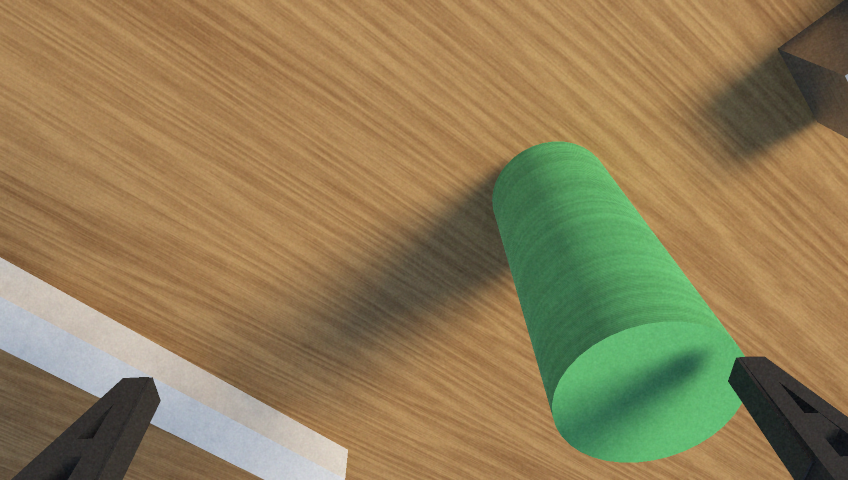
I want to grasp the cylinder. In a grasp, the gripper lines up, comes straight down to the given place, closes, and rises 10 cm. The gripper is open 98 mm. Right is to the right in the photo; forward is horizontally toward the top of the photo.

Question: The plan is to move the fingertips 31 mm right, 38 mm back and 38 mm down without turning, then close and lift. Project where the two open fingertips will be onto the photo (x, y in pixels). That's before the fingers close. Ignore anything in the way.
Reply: (365, 386) and (736, 373)

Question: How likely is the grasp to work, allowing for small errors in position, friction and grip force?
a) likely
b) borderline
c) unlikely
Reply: c
